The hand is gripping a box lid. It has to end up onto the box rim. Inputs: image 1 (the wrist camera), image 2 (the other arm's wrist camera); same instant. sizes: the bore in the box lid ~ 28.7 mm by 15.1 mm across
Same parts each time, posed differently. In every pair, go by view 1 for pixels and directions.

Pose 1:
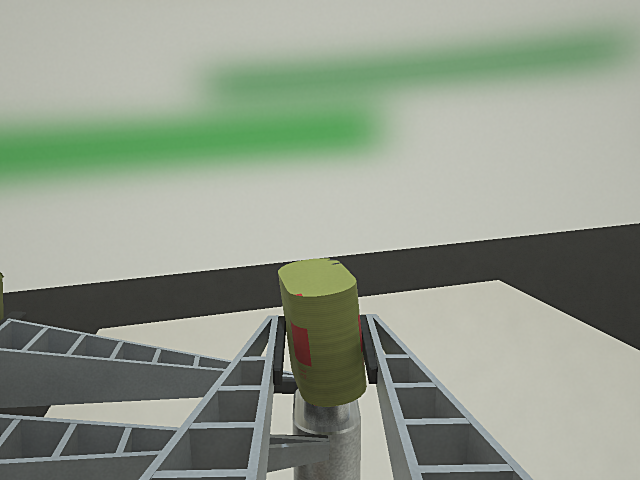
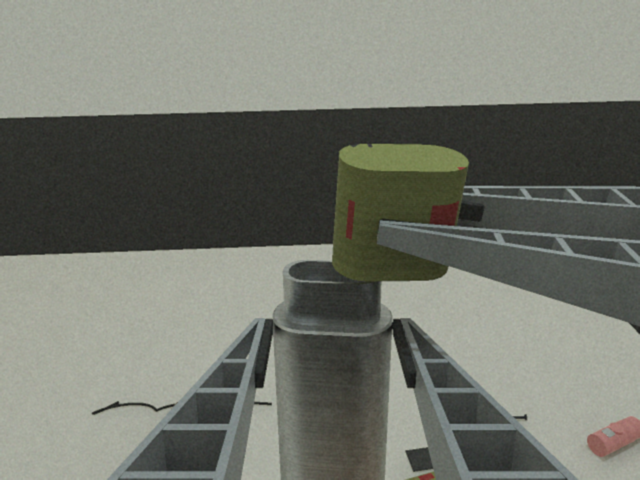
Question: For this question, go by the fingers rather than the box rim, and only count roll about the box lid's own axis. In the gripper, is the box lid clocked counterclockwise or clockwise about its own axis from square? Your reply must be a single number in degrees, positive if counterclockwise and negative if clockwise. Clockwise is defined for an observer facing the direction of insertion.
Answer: 12
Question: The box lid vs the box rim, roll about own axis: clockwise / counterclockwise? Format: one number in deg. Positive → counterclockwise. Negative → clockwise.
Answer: 11
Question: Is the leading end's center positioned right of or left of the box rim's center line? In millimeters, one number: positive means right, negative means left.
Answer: 0.5
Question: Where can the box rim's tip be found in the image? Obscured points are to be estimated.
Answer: [325, 364]

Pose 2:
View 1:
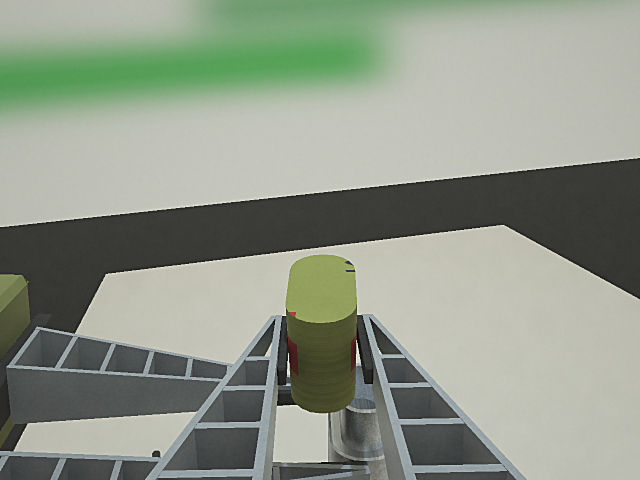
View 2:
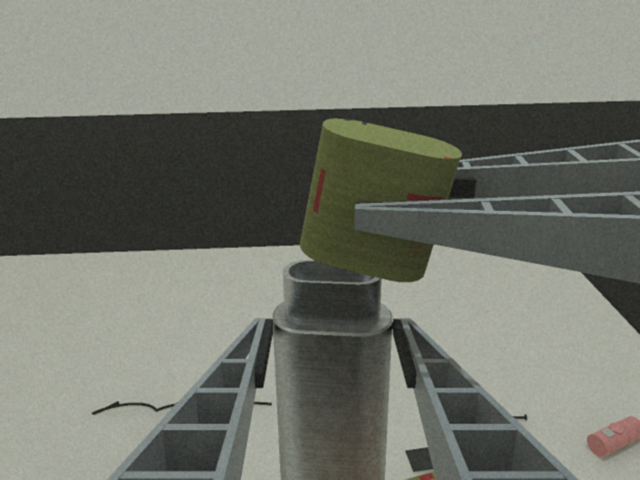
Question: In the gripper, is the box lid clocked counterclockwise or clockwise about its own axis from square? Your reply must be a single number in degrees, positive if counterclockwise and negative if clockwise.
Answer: -3
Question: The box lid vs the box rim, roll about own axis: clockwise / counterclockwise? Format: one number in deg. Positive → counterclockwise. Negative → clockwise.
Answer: -3
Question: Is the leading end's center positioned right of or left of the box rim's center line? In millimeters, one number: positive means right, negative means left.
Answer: -11.7
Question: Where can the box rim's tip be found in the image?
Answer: [362, 386]
